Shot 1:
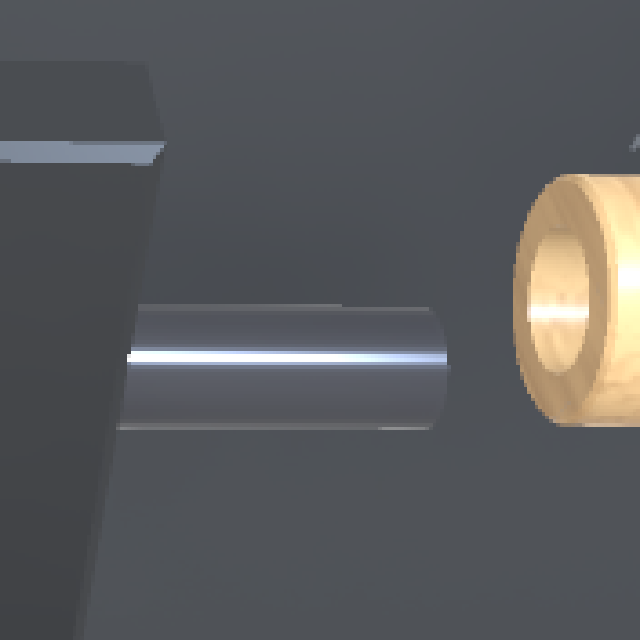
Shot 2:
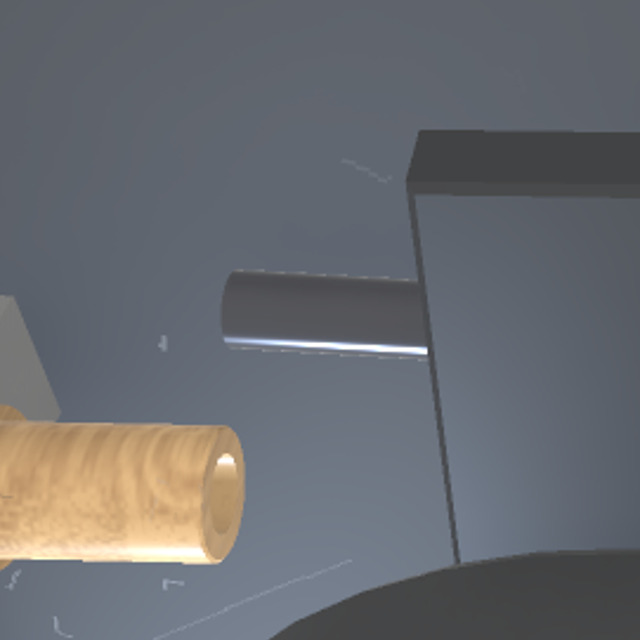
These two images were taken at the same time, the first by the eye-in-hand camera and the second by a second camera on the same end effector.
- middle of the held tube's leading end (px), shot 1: (424, 368)
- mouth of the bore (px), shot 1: (557, 299)
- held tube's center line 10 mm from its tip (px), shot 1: (299, 367)
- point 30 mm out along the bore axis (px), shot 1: (112, 291)
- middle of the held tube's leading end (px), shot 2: (235, 308)
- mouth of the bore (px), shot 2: (224, 493)
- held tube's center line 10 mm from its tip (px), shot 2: (314, 313)
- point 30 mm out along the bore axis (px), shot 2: (461, 499)
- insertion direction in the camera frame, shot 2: [-1.00, -0.02, 0.03]
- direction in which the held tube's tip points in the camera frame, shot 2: [-1.00, -0.06, 0.05]
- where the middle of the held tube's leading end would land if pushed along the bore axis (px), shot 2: (223, 308)
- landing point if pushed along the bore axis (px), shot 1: (442, 368)
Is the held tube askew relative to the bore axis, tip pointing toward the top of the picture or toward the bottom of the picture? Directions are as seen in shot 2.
up
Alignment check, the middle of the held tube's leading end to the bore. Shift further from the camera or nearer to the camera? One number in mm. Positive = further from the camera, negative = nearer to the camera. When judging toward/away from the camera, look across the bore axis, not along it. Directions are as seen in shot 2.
4
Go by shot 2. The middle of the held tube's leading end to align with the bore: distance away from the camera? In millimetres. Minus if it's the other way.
4
